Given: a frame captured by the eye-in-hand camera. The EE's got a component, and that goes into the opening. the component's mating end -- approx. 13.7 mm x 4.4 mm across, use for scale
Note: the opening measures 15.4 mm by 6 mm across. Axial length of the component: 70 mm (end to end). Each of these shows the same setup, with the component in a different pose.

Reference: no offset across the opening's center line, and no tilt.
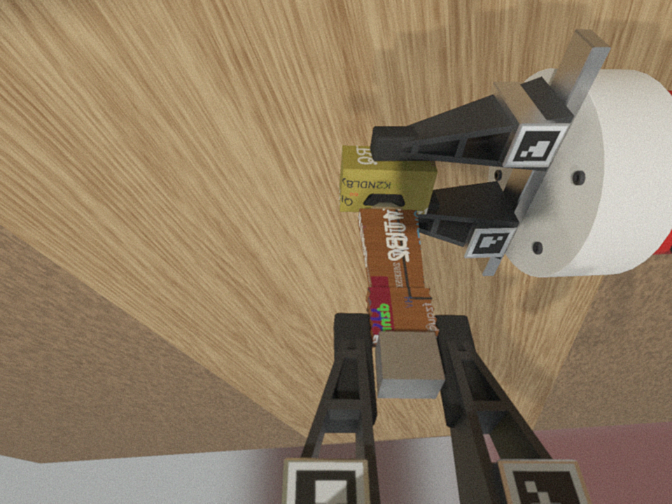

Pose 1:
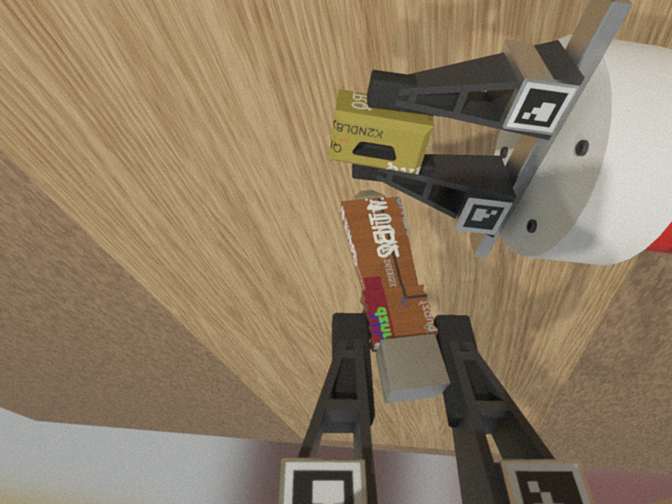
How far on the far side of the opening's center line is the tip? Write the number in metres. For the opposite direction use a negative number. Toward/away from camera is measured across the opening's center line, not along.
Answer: 0.010
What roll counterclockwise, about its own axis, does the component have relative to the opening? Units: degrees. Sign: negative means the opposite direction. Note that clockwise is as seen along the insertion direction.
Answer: 4
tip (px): (366, 192)

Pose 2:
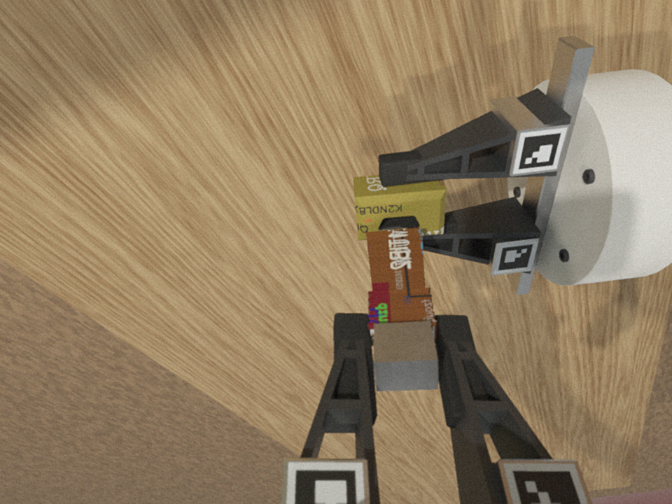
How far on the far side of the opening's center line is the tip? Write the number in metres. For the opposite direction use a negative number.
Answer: 0.002
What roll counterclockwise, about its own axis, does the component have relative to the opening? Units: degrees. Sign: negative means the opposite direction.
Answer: 2
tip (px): (393, 228)

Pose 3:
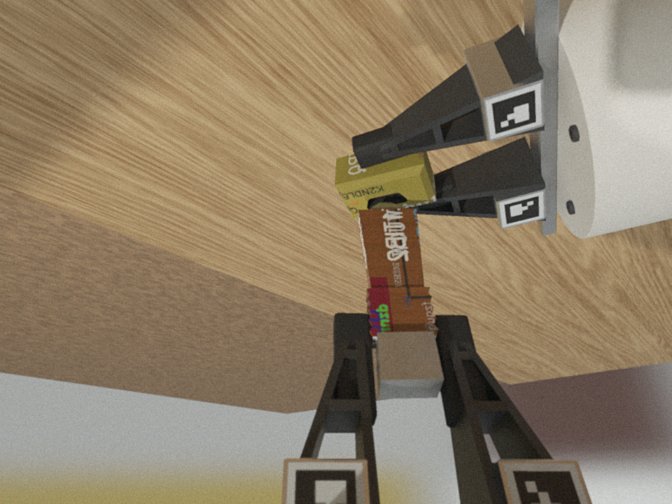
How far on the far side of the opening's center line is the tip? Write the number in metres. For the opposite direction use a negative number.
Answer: -0.003
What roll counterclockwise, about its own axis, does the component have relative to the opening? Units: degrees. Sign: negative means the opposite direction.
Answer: -21
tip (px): (385, 204)

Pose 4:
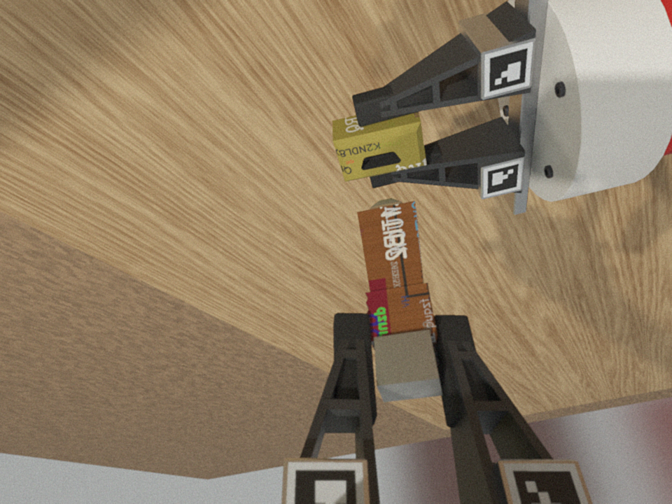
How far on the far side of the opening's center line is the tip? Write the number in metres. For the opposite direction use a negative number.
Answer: 0.002
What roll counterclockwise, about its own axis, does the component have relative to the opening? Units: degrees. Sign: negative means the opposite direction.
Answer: 0
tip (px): (385, 201)

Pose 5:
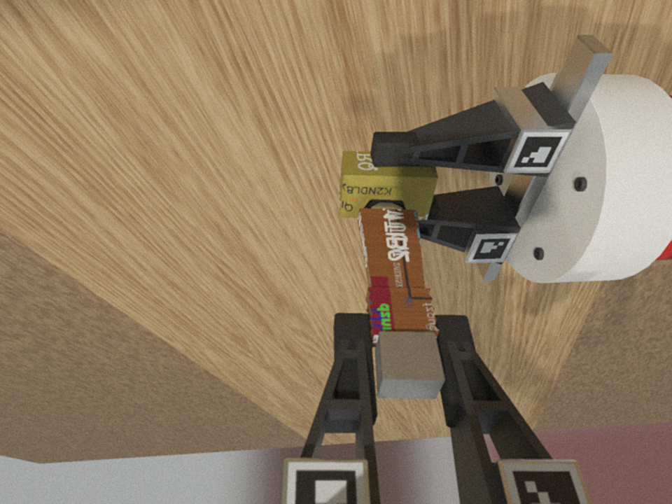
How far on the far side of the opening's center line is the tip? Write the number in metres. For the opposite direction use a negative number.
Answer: -0.001
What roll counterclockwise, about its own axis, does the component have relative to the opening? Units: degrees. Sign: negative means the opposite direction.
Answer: 0
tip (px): (385, 204)

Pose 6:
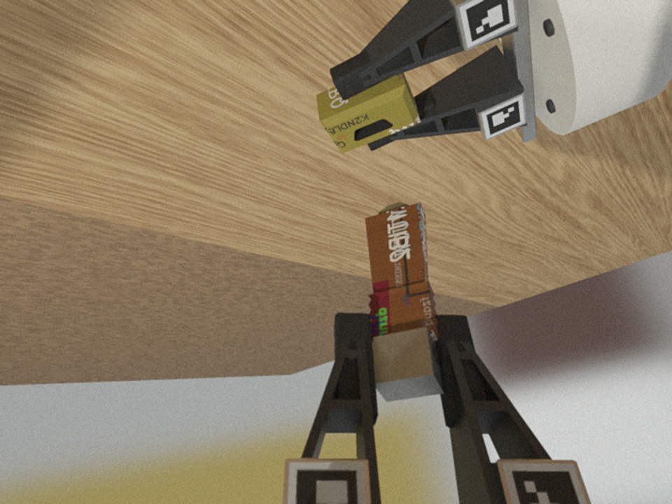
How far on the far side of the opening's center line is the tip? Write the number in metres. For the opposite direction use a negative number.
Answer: 0.010
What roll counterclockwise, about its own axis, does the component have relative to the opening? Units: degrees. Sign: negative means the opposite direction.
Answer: -2
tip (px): (394, 205)
